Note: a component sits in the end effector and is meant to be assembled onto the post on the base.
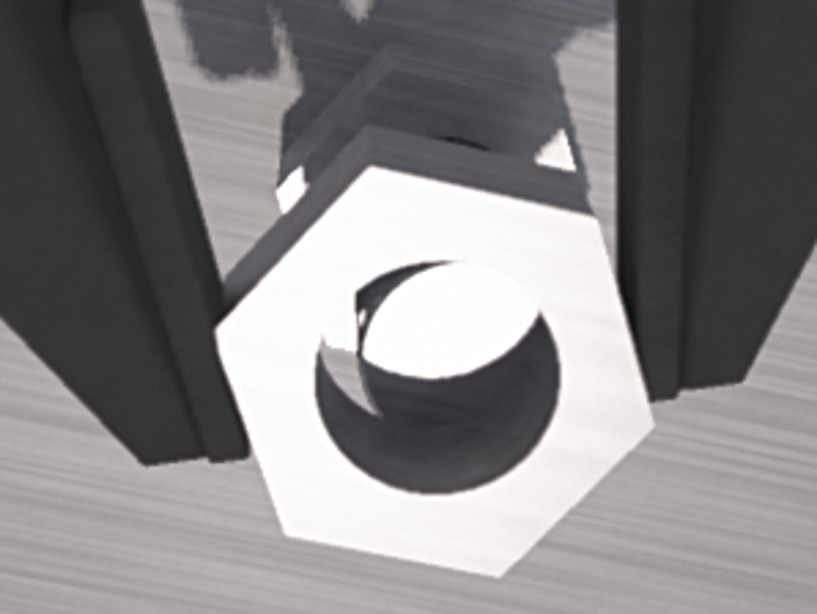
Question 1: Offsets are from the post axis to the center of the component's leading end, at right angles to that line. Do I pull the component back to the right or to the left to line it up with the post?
right

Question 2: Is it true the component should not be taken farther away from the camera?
No

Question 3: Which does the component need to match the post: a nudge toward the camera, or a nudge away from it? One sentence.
It needs a nudge away from the camera.

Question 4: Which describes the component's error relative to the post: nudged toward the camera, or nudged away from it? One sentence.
It's nudged toward the camera.
